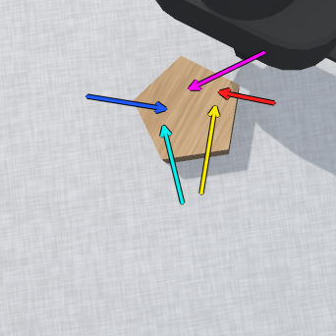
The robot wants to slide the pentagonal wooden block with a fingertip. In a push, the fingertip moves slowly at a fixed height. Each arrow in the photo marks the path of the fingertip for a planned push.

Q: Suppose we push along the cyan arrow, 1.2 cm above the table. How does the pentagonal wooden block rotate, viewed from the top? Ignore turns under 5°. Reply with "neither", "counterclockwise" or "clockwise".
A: clockwise
